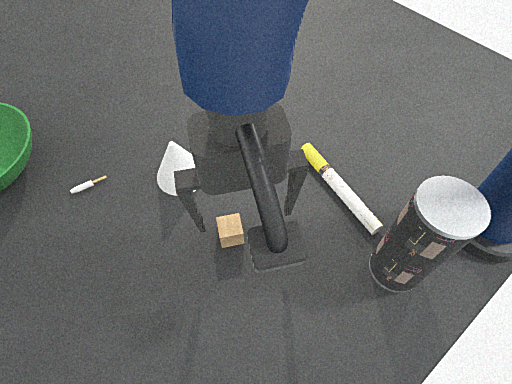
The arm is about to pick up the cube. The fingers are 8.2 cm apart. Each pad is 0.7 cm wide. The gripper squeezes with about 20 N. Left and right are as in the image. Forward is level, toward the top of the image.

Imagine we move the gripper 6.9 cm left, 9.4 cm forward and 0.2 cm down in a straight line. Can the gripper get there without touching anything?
Yes.
